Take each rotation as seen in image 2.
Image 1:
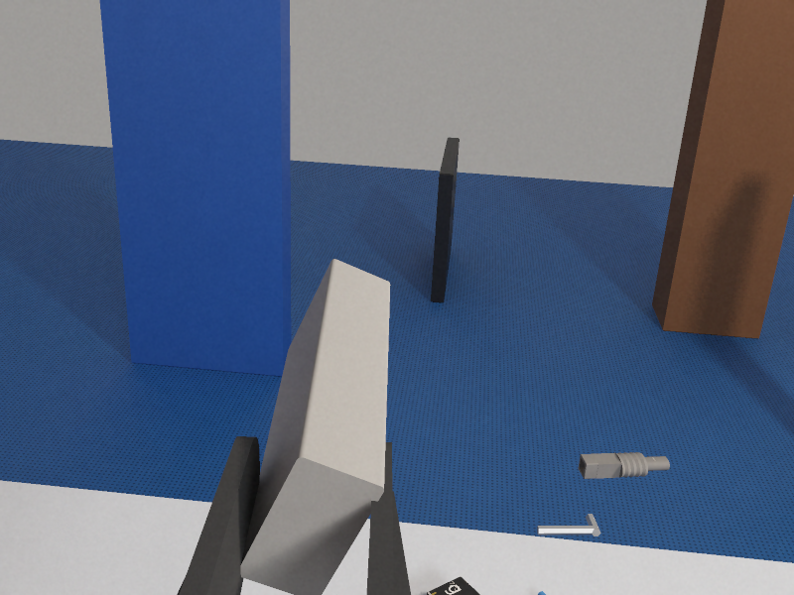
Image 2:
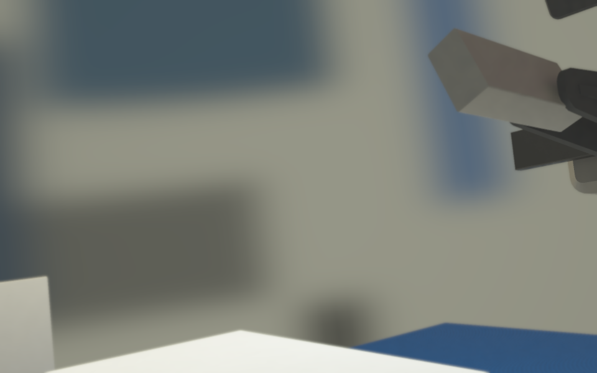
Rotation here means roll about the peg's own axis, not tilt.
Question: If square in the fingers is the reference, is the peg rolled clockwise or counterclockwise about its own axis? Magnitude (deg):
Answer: 22.7° counterclockwise
